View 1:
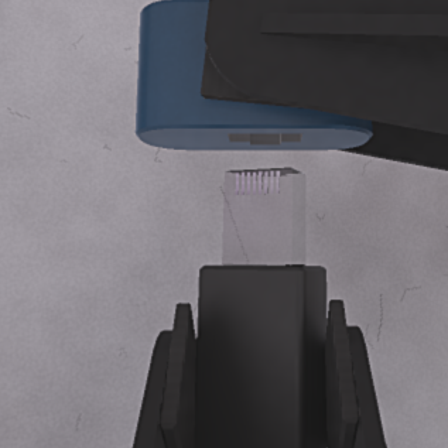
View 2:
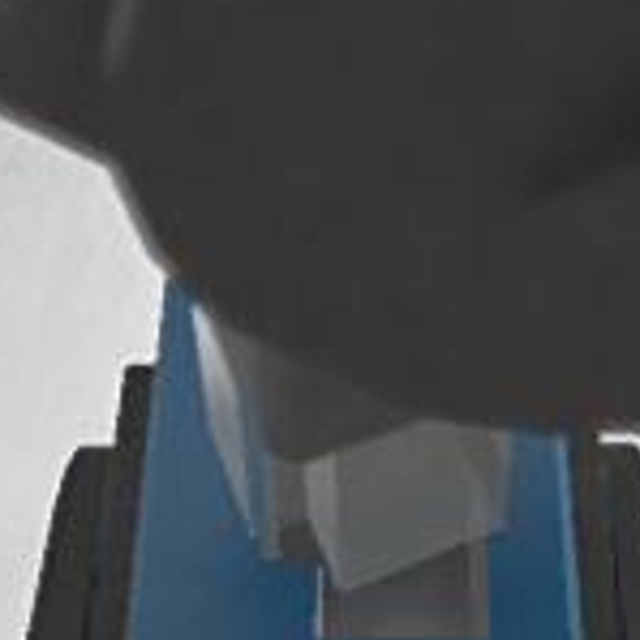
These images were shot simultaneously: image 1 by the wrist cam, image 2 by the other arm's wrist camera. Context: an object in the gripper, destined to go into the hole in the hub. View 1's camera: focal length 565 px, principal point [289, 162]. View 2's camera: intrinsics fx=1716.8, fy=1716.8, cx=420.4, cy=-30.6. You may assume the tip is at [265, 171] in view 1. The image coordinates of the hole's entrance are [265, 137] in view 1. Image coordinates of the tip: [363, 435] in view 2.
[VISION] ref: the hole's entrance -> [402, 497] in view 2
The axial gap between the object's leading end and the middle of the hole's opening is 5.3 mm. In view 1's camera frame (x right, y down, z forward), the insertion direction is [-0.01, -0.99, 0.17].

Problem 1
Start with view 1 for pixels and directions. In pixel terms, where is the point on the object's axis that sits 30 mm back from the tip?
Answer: [262, 364]

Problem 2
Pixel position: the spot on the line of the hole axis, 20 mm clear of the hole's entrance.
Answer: [265, 263]

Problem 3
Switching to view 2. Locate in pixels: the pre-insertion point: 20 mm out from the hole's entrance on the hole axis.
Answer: [406, 207]

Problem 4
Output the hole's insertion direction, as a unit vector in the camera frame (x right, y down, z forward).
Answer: [-0.02, 0.70, 0.71]

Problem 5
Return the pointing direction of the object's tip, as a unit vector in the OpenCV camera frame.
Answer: [-0.01, 0.71, 0.70]

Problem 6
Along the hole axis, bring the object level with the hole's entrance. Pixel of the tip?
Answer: [364, 500]

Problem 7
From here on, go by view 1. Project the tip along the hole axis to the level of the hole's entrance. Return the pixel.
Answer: [265, 139]

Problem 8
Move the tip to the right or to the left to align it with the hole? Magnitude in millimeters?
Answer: Left, 0.1 mm

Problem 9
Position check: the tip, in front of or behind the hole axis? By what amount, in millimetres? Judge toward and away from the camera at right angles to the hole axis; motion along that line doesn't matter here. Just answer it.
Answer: Behind, 1.5 mm

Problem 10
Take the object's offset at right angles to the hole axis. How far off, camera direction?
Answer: 1.5 mm too far from the camera.

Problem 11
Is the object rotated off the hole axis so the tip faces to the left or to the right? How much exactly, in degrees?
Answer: Right, 1°

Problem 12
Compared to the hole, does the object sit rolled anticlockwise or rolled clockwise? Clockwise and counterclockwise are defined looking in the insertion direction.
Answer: Anticlockwise

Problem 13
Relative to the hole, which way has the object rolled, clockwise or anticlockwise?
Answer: Anticlockwise

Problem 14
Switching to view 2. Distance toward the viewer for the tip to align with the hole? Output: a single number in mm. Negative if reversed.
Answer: -0.1
